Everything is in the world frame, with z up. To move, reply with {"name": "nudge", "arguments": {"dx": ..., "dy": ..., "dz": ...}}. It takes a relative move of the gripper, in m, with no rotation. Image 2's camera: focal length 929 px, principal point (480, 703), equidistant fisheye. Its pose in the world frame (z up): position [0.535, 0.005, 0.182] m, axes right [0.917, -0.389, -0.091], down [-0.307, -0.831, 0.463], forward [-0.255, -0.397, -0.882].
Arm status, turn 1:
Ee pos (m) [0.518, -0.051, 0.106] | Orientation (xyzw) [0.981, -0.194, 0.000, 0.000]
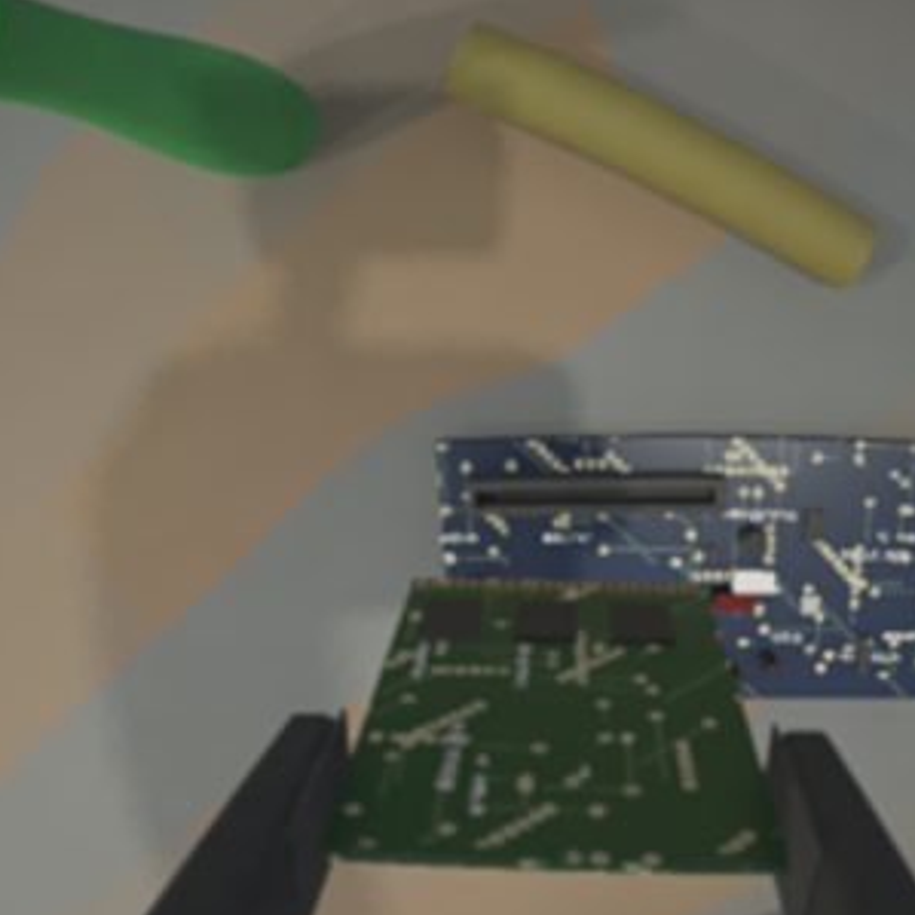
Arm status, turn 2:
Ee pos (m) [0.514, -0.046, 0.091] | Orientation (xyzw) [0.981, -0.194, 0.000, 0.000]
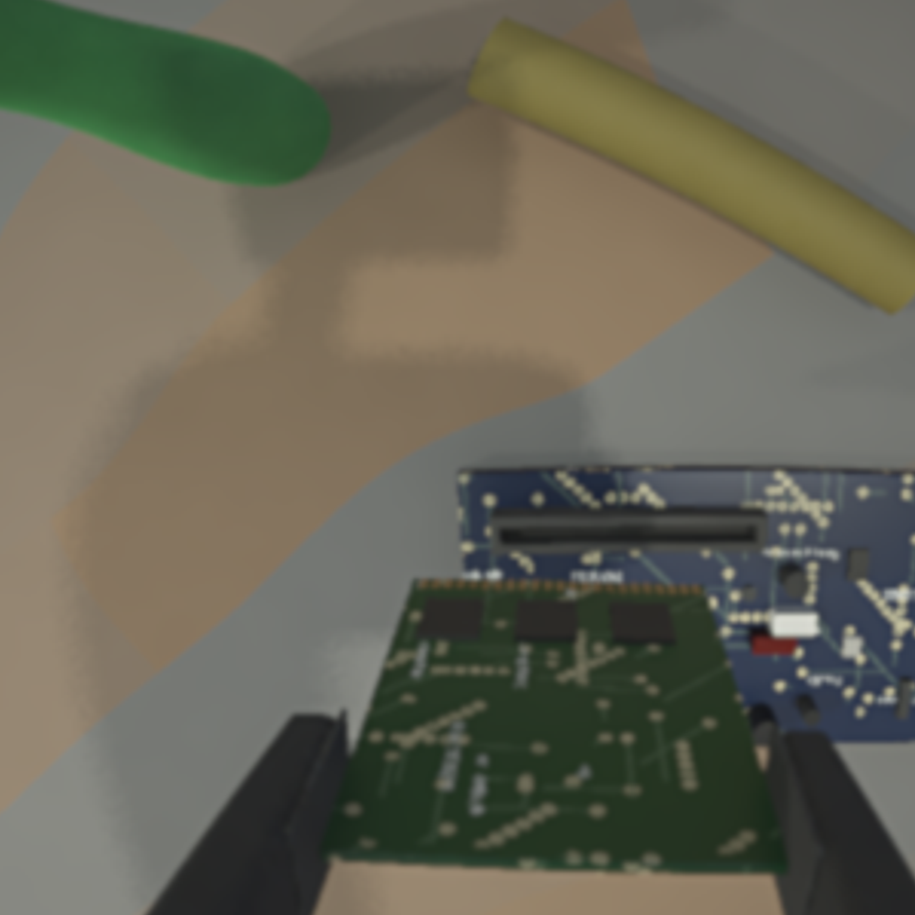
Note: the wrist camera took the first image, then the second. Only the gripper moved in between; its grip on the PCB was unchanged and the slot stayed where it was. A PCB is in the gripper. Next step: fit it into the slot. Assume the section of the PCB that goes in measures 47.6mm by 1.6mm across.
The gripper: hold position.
{"name": "nudge", "arguments": {"dx": 0.000, "dy": 0.000, "dz": 0.000}}

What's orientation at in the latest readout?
[0.981, -0.194, 0.000, 0.000]
